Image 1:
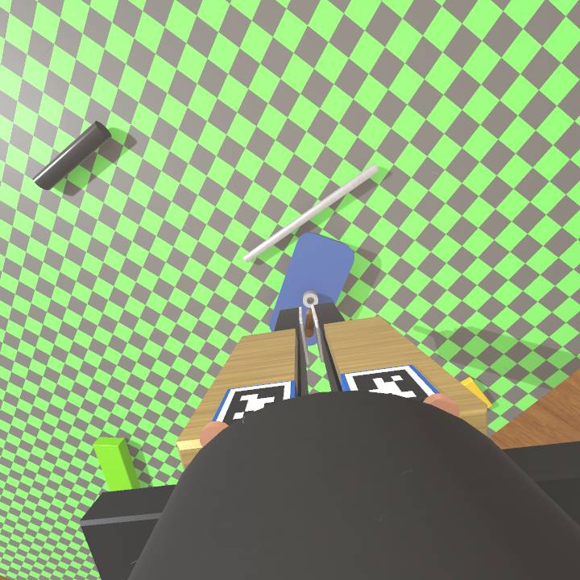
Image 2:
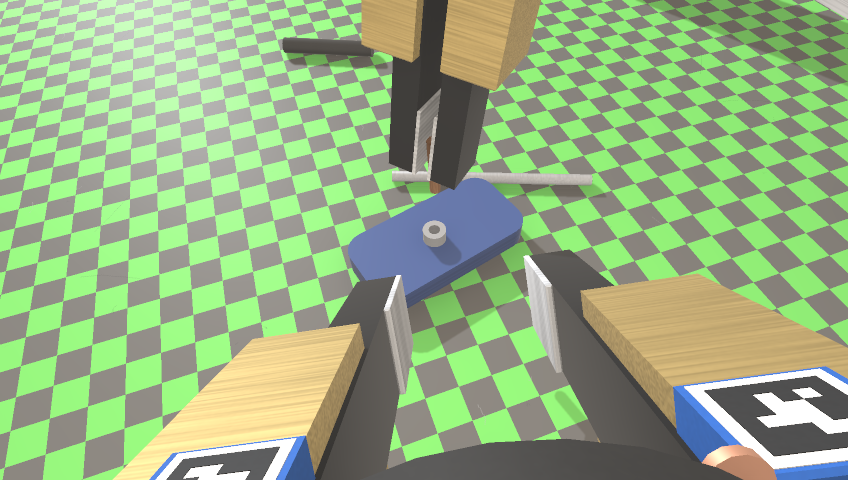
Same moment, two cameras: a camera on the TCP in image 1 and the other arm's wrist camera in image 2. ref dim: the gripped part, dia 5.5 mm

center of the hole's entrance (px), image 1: (310, 300)
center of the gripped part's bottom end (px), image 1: (310, 312)
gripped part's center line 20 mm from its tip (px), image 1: (309, 324)
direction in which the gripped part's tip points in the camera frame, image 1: [0.11, -0.32, 0.94]
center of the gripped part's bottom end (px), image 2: (435, 189)
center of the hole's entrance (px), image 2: (434, 229)
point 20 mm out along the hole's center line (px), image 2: (433, 205)
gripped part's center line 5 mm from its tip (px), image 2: (434, 182)
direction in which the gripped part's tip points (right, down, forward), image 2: [0.06, 0.62, 0.78]
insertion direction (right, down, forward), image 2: [0.03, 0.61, 0.79]
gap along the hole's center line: 29.9 mm
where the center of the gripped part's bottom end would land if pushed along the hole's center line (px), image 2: (435, 227)
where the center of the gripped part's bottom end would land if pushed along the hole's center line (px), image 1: (310, 298)
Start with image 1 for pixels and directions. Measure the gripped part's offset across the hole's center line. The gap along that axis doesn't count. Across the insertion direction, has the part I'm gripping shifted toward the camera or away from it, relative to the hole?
It has shifted toward the camera.
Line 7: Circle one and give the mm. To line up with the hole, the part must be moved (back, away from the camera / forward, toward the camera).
Back, away from the camera, 2.0 mm
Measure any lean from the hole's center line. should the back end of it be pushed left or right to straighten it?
right
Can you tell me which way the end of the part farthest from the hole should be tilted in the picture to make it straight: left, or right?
Right
